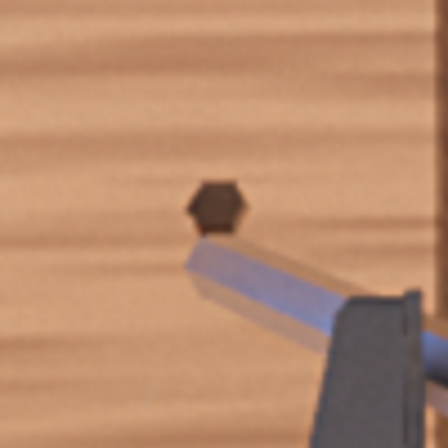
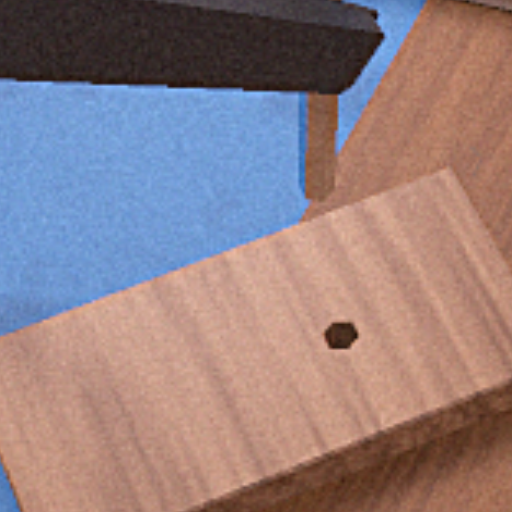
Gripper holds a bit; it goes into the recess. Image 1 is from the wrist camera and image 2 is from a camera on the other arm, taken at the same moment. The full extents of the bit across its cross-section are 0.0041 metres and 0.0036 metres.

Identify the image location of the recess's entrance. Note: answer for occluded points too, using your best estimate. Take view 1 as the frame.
(218, 209)
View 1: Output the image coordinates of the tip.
(214, 265)
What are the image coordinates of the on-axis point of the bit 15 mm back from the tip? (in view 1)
(297, 301)
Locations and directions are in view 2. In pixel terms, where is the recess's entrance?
(341, 335)
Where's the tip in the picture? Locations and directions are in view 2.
(316, 187)
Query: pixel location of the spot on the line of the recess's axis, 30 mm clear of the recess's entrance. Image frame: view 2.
(315, 190)
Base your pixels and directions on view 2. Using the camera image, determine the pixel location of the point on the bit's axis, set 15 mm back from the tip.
(317, 131)
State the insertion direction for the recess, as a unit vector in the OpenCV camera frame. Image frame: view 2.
[-0.01, 0.53, 0.85]
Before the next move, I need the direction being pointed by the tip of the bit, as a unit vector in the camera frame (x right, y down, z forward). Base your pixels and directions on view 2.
[-0.13, 0.32, 0.94]
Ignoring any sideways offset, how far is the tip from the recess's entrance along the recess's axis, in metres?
0.0285 m
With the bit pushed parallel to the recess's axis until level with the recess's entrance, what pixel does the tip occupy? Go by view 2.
(341, 324)
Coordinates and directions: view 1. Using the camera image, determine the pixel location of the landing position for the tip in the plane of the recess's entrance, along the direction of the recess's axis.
(197, 200)
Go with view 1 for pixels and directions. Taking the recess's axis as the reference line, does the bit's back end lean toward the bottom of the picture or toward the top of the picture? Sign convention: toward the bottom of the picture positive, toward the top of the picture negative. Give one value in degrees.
-0.9
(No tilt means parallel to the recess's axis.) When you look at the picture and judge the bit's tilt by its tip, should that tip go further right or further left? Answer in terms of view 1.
The tip should go further right.
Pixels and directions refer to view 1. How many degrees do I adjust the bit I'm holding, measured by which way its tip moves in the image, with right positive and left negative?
15.0°
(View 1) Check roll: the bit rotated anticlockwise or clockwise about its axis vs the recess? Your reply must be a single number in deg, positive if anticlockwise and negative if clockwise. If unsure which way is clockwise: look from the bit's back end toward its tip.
-0.8
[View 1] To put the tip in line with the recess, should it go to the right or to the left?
right
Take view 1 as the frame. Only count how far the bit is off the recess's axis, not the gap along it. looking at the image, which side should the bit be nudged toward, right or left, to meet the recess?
right
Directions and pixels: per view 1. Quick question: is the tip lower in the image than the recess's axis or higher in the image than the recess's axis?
higher
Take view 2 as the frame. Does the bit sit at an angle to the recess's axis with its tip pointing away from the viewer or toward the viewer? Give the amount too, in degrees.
away, 14.3°
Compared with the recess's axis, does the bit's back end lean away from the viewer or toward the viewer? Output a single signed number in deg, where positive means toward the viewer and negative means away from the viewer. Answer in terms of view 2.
14.3
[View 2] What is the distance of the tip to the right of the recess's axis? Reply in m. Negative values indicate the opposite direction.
0.0002
